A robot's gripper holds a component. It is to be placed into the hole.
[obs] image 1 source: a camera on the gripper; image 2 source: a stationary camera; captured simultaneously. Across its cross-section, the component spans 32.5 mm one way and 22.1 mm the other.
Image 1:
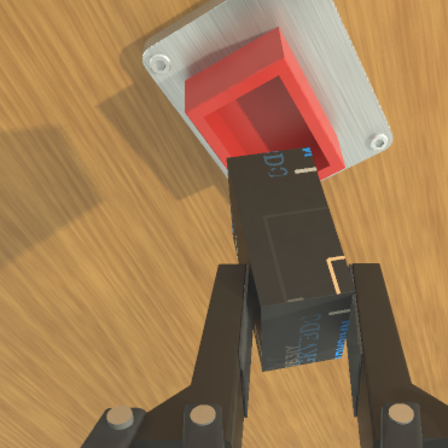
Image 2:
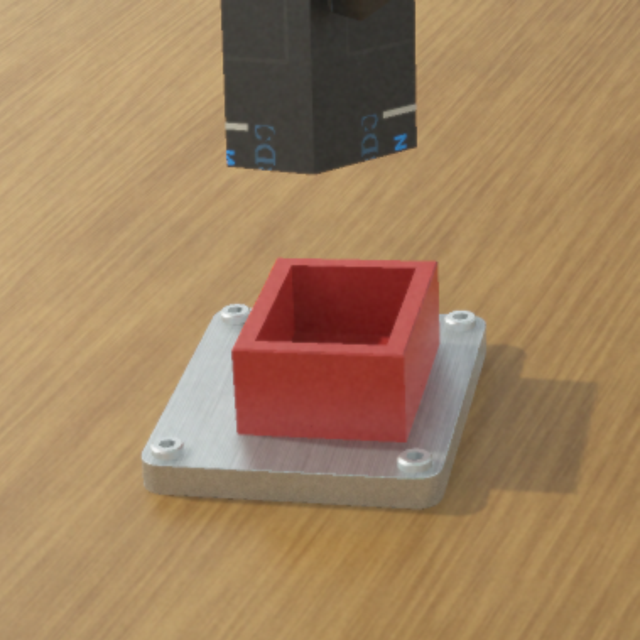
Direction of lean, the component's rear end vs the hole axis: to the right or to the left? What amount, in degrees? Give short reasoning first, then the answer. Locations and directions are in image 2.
Leading end at (322, 157)
20 mm back along its center line: (319, 56)
If it were straight, that would be at (317, 61)
The difference has a component of 2.1 px to the right
At about 5.15 px/mm, that's 2.1 / 5.15 = 0.4 mm
Its rear end leans asin(0.4 / 20) = 1° that way, so its leading end points to the left
Final answer: Right, 1°

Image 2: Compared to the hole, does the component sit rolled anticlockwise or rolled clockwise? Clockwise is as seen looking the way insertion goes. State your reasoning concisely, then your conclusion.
Across its leading end, its midline runs from (279, 153) to (366, 161)
Matched to the hole, that would run from (268, 157) to (377, 156)
So it's rolled about 28° clockwise
Final answer: Clockwise

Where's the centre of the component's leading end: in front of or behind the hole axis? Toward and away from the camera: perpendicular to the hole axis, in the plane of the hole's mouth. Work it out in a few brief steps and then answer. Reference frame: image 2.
Image 2: leading end at (322, 157), hole at (337, 303)
Image 1: leading end at (268, 195), hole at (269, 142)
Let g be the gap along the axis, d the offset away from image 2's camera, and s the offset to the right in image 2
s ≈ -1.6 mm
In image 2 it looks 29.4 mm out along the axis: 0.9 g + 0.43 d = 29.4
In image 1 it looks -2.5 mm across the axis (right is positive): 0.55 d - 0.83 s = -2.5
Solving: g = 36.0 mm, d = -7.0 mm
Final answer: In front

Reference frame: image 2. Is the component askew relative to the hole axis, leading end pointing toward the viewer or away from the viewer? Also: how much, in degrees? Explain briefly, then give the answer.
If it were straight, the component would be seen about 68° from end-on
It's seen about 80° from end-on
Its rear end leans 80 - 68 = 12° away from the viewer, so its leading end points toward the viewer
Final answer: Toward, 12°

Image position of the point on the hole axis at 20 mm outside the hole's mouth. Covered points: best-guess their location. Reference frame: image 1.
(275, 179)

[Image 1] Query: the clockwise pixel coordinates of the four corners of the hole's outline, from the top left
(203, 117), (278, 75), (330, 165), (262, 199)

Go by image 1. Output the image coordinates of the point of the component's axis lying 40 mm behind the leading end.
(299, 311)

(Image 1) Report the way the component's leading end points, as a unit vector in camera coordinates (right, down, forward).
[-0.22, -0.85, 0.48]

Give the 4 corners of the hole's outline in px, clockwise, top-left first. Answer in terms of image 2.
(291, 265), (416, 267), (386, 345), (254, 341)

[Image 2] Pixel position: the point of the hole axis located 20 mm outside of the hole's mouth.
(333, 215)

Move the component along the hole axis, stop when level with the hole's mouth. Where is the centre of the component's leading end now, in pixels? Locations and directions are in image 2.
(330, 318)

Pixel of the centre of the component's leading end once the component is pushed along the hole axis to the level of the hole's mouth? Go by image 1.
(259, 125)

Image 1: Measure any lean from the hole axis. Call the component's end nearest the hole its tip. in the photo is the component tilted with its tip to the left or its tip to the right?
left

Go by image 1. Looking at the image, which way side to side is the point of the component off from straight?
Left

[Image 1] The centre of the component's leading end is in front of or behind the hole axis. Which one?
In front

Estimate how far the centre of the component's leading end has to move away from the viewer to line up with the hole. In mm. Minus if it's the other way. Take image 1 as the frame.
6.7
